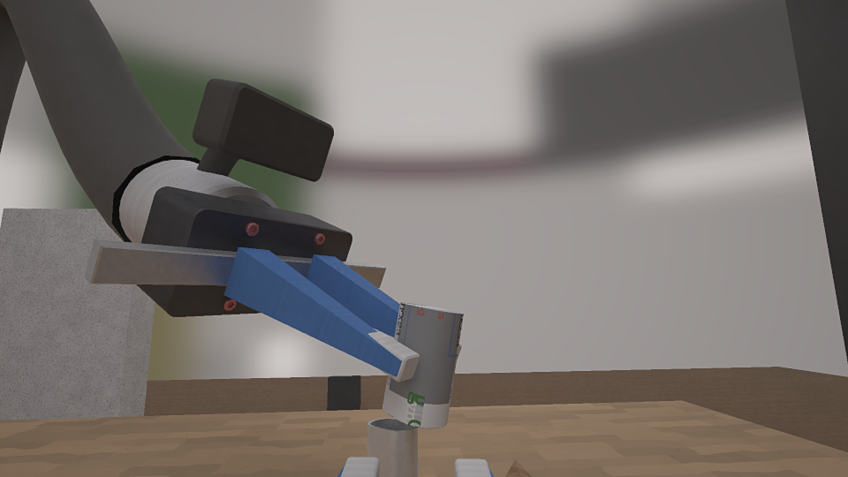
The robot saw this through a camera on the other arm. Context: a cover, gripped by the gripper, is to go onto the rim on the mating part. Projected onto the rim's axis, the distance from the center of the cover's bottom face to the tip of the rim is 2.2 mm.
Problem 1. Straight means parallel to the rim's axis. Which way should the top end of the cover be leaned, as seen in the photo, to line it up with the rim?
Left
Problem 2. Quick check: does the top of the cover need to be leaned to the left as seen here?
Yes.
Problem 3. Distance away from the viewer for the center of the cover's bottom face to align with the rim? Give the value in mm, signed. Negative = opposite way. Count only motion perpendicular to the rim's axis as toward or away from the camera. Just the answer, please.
0
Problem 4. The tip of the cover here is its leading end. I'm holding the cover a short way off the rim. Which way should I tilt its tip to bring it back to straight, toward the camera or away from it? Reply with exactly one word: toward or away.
toward
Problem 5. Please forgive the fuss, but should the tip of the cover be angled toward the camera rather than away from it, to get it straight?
Yes
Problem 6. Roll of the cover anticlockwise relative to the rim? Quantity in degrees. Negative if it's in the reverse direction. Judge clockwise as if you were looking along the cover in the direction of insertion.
-11
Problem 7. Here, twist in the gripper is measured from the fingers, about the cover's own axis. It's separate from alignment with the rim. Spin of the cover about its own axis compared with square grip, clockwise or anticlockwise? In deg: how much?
20° clockwise
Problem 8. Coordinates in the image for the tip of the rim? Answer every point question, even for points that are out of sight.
(392, 424)
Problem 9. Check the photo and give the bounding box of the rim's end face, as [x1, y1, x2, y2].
[367, 418, 417, 431]
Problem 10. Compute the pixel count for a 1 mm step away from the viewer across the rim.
0.9
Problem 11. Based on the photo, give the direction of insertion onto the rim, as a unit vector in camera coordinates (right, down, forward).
[0.01, 0.99, -0.17]
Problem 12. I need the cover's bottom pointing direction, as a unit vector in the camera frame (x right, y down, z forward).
[-0.16, 0.98, -0.12]
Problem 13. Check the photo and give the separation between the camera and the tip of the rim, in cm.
14.0 cm
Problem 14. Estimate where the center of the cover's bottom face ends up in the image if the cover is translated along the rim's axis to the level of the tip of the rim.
(414, 423)
